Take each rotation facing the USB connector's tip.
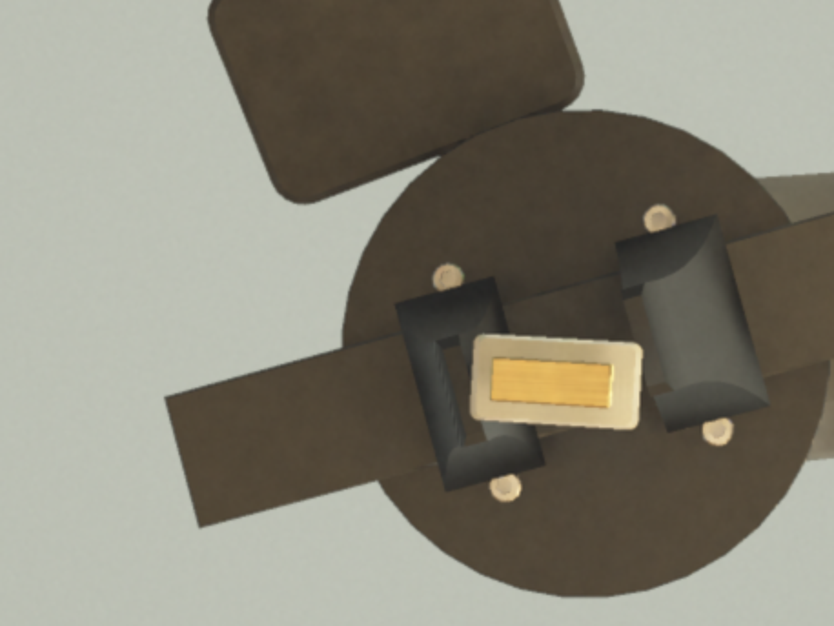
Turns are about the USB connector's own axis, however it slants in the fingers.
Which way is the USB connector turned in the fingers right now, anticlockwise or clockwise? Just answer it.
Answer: clockwise
